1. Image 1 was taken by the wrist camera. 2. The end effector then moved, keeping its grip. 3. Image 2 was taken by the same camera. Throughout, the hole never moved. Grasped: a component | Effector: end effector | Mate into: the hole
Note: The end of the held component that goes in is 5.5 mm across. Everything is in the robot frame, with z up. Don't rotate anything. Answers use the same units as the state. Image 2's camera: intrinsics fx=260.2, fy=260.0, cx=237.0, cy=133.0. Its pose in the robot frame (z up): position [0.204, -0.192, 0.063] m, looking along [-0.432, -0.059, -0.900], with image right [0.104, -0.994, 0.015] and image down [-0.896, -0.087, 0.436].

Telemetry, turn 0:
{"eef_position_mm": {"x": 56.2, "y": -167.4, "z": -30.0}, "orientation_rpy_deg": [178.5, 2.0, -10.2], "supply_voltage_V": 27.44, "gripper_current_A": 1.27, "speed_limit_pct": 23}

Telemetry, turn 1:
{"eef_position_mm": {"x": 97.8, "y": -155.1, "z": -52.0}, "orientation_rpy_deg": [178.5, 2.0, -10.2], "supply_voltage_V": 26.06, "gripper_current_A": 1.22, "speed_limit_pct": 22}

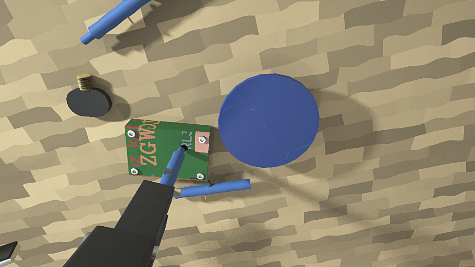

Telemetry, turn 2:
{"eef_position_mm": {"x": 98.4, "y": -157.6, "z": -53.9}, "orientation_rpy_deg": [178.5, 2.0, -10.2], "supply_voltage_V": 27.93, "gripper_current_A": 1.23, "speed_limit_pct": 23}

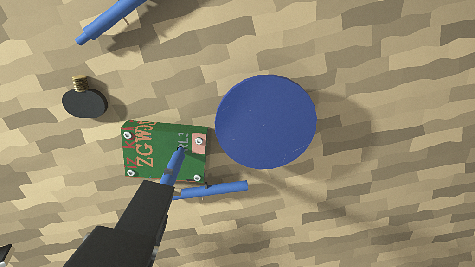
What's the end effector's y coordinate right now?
-157.6
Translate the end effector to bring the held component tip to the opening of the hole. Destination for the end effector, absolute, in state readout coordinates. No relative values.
{"x": 97.6, "y": -156.7, "z": -55.2}
